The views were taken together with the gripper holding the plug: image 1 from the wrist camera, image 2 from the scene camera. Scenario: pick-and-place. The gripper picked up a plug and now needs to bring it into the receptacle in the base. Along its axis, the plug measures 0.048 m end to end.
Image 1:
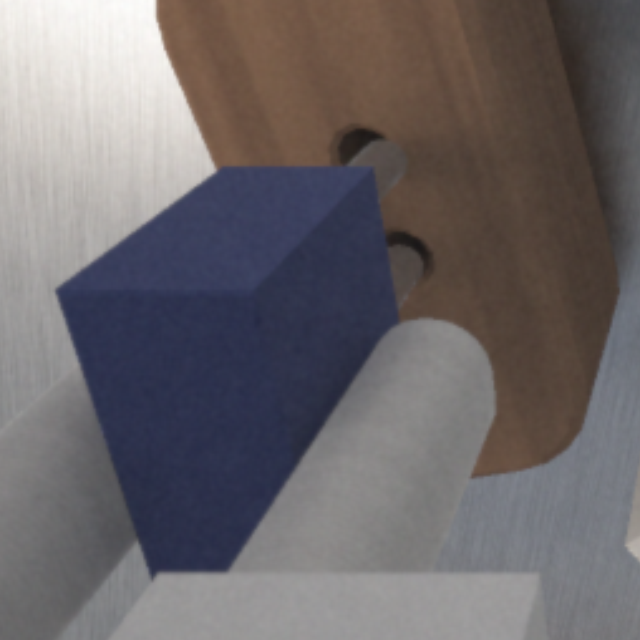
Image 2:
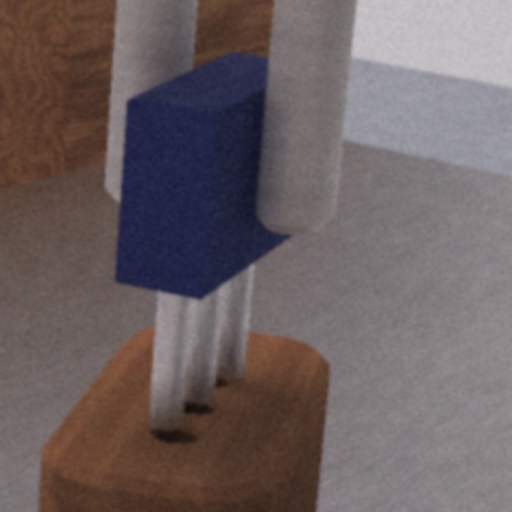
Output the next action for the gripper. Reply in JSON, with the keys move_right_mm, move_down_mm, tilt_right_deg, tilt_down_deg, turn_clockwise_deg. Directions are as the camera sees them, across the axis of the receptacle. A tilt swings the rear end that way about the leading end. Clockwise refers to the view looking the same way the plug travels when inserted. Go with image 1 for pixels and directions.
{"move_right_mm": -0.5, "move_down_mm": -0.1, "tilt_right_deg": -1, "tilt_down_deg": 0, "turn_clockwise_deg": -11}
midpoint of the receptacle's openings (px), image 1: [401, 259]
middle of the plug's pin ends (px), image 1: [402, 264]
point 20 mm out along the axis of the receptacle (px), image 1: [339, 338]
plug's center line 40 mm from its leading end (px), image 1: [259, 464]
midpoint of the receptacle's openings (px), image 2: [194, 405]
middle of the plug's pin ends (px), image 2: [197, 398]
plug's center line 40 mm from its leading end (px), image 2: [220, 133]
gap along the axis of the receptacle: 1 mm
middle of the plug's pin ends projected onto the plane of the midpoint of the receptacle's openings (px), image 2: [197, 406]
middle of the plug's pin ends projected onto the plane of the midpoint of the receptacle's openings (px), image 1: [405, 260]
